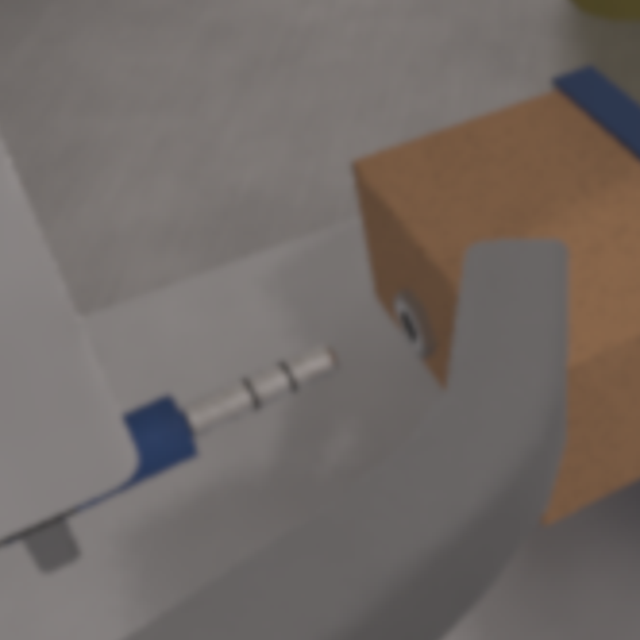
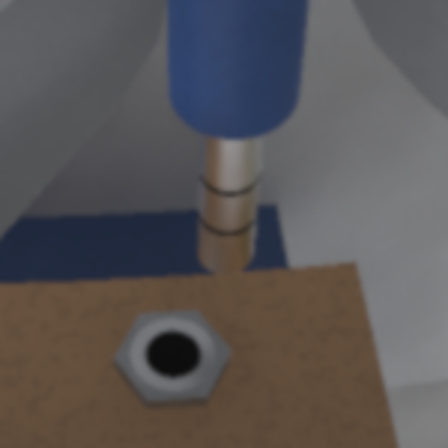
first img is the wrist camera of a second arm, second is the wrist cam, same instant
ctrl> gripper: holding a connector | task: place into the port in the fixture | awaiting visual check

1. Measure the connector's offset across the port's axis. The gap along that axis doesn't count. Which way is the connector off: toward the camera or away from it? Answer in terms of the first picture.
Away from the camera, 7.6 mm.

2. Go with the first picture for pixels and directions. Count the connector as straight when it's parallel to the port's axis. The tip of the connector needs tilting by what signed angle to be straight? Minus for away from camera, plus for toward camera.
+3°

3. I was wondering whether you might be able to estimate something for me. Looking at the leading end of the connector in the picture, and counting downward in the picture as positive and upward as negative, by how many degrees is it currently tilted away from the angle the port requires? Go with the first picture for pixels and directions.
-2°
